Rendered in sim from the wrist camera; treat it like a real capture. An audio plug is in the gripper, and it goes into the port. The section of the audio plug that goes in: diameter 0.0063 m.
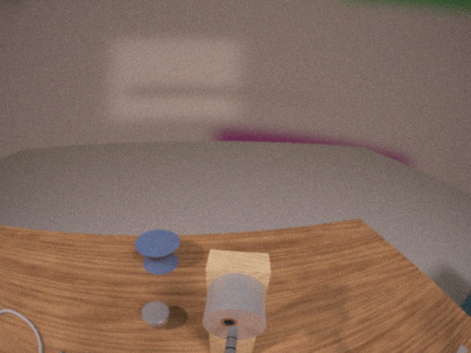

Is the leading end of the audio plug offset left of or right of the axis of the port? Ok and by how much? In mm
right, 2.8 mm
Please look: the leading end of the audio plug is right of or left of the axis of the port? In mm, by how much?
right, 2.8 mm
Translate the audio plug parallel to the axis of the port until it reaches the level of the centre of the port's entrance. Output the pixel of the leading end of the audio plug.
[233, 320]
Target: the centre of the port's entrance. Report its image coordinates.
[229, 322]
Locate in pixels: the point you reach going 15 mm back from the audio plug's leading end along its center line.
[230, 347]
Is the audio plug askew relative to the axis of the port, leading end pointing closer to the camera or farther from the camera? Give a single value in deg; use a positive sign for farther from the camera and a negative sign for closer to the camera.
4
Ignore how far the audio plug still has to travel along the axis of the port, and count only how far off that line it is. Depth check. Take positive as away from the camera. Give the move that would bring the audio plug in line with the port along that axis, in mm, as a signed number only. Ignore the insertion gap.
+2.7
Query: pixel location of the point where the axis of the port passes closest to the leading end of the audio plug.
[228, 329]
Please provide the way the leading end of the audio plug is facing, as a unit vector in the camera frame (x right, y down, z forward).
[0.09, -0.27, 0.96]
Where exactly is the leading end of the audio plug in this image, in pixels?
[233, 327]
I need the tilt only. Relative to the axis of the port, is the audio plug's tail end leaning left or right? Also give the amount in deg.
left, 2°
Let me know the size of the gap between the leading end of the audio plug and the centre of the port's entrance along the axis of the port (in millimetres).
5.4 mm
